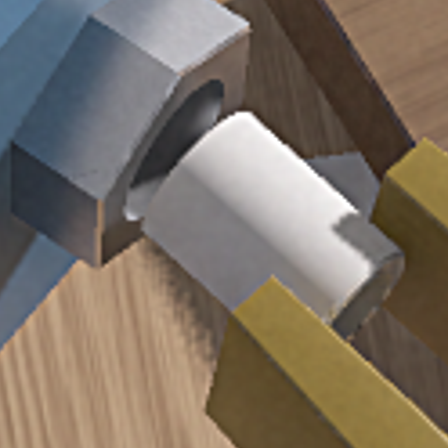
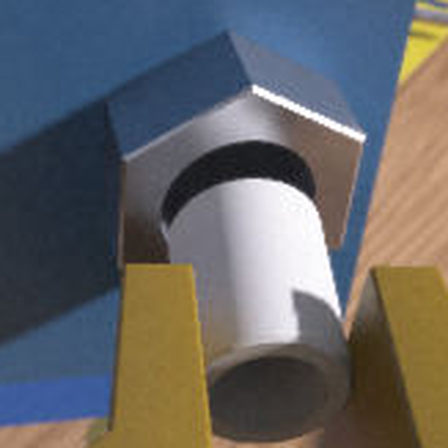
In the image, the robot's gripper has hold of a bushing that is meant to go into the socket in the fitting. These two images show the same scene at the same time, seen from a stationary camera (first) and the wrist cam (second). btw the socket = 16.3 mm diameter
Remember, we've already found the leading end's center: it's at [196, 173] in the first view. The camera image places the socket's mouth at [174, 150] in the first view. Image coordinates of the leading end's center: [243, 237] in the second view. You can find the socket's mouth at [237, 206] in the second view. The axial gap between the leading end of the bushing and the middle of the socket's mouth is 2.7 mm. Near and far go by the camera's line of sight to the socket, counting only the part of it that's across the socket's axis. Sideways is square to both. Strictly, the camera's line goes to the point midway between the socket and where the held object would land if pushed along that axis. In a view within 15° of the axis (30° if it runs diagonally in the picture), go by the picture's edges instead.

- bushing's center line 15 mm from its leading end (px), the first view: [306, 272]
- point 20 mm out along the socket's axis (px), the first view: [338, 259]
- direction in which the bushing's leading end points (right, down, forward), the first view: [-0.71, -0.68, 0.19]
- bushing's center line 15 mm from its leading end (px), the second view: [260, 344]
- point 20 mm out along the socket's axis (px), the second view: [289, 338]
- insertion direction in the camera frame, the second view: [-0.11, -0.71, 0.70]
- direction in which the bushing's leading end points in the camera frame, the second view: [0.02, -0.76, 0.65]
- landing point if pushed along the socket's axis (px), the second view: [237, 220]
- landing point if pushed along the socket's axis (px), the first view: [174, 158]
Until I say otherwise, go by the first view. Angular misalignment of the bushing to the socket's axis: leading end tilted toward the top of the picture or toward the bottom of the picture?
up
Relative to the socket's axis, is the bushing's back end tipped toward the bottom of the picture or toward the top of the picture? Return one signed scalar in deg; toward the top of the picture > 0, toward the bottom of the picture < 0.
-8
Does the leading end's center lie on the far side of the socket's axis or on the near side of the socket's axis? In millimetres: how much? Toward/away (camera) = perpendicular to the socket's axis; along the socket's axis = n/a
far side, 1.7 mm
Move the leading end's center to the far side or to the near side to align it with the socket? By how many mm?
near side, 1.7 mm
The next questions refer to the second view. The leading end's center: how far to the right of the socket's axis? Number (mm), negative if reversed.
-0.6
